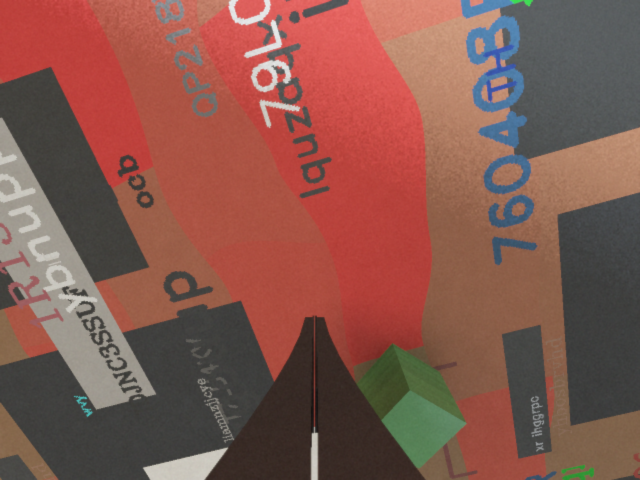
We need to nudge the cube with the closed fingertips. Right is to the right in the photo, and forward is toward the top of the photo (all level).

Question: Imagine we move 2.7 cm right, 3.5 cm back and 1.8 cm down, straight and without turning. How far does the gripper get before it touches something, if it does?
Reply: About 3.6 cm

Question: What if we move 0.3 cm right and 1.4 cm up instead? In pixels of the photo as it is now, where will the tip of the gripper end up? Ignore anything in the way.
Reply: (322, 356)

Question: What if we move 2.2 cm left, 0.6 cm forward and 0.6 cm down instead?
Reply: (257, 311)

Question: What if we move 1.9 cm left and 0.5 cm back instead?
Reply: (265, 344)

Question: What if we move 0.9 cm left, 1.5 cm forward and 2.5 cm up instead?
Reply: (284, 338)

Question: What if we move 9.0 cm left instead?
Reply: (77, 335)
